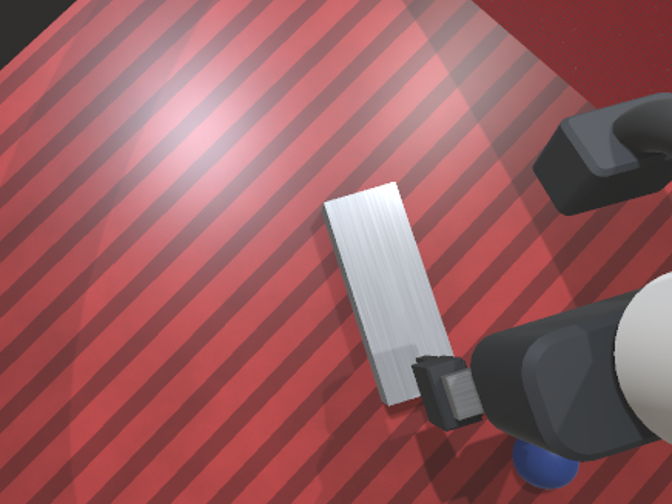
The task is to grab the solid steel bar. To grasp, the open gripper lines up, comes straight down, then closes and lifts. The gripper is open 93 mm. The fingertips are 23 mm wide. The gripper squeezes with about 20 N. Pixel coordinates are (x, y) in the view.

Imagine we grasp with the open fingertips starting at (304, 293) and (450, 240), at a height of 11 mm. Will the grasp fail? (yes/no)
no
